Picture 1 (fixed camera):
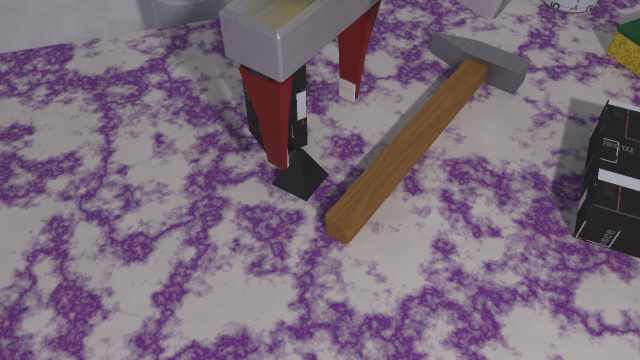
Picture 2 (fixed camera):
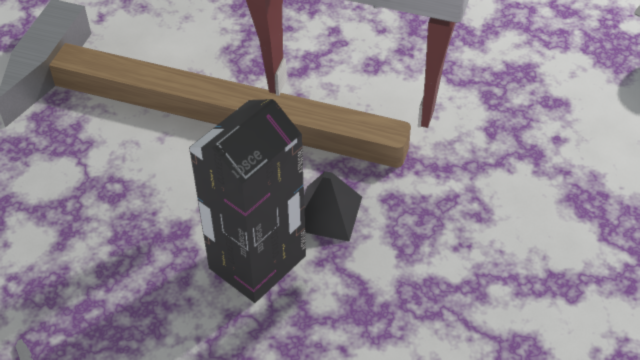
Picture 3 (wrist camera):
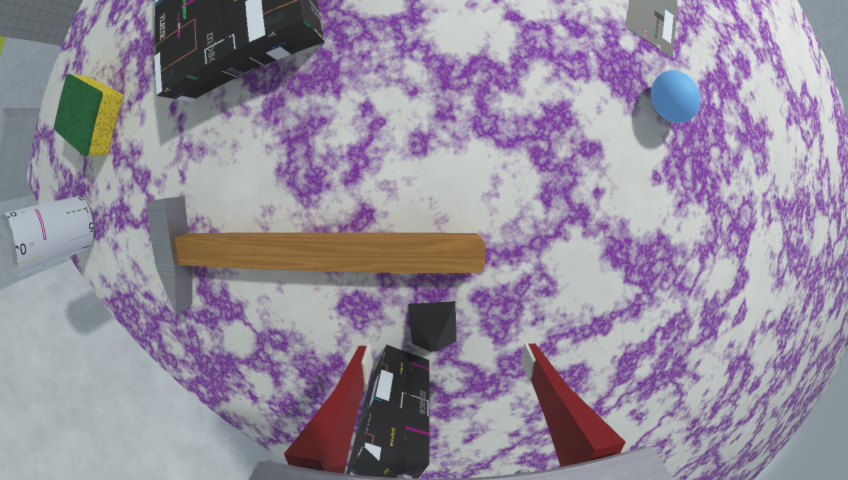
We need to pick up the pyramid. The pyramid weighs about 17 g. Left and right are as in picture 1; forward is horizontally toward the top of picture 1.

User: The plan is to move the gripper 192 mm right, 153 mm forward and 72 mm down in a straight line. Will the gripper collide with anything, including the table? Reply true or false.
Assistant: true
